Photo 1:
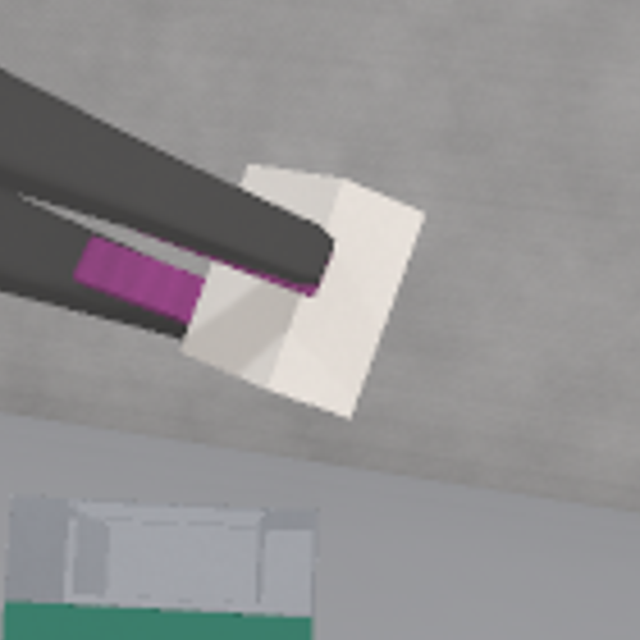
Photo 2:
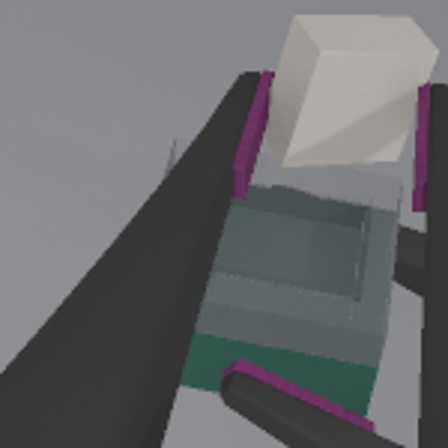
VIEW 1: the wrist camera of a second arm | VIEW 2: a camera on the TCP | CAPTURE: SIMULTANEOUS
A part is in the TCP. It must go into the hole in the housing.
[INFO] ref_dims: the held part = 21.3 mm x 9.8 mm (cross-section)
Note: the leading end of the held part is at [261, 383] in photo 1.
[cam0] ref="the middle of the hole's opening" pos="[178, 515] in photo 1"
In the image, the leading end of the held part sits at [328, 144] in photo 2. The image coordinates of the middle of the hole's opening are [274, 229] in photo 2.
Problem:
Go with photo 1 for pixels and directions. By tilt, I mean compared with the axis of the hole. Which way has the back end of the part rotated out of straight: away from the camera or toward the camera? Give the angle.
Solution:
Toward the camera, 10°
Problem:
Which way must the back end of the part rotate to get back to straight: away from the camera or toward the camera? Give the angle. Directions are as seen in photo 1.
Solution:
Away from the camera, 10°
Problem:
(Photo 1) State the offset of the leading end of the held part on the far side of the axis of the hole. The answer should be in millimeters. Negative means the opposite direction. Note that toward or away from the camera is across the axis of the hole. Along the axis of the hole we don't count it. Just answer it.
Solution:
-6.8
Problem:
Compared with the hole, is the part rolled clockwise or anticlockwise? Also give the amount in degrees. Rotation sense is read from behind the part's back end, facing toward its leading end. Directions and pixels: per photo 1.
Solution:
30 deg anticlockwise
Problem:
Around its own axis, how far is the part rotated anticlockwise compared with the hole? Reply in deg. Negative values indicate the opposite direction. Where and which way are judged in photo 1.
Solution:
30
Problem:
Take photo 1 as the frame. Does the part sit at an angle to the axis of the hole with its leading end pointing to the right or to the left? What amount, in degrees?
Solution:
17 deg left
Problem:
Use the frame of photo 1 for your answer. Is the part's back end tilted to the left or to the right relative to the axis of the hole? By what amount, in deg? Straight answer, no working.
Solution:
17 deg right
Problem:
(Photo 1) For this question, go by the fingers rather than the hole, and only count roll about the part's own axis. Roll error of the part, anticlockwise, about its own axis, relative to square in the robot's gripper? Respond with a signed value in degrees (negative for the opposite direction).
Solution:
32
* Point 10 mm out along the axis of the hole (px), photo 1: [183, 420]
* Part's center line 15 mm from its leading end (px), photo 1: [311, 245]
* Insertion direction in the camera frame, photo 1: [-0.05, 0.98, -0.17]
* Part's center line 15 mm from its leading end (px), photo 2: [355, 66]
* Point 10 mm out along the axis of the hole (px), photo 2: [278, 192]
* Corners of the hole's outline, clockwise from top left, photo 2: [199, 168], [368, 199], [355, 295], [173, 260]
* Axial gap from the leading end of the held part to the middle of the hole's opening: 13.4 mm
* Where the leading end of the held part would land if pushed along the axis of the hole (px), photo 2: [320, 193]
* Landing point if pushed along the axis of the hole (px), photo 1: [255, 515]
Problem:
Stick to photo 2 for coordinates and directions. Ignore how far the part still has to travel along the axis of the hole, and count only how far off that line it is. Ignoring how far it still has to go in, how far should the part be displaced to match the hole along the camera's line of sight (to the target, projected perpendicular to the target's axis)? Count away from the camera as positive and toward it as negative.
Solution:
-7.9 mm
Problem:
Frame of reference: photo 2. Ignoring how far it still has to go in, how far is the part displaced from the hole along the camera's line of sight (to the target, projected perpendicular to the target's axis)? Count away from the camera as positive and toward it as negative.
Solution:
+7.9 mm
